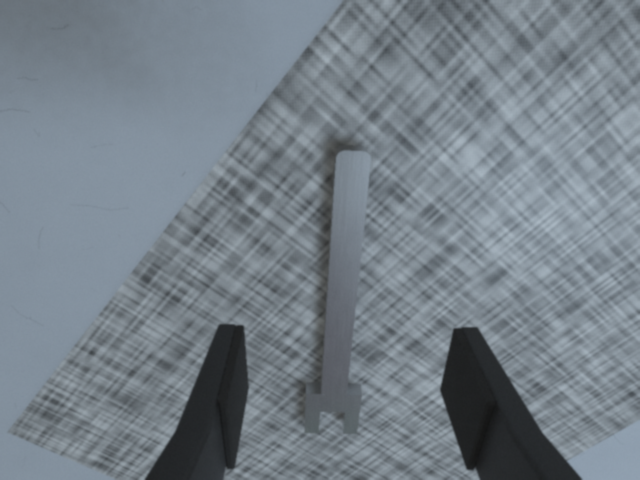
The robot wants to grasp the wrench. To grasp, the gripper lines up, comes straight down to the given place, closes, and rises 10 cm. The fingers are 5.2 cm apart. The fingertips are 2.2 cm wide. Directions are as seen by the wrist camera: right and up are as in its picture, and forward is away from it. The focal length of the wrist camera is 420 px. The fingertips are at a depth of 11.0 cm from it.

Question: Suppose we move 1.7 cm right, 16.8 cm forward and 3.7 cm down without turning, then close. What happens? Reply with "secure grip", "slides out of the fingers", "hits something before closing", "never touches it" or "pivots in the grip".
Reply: never touches it
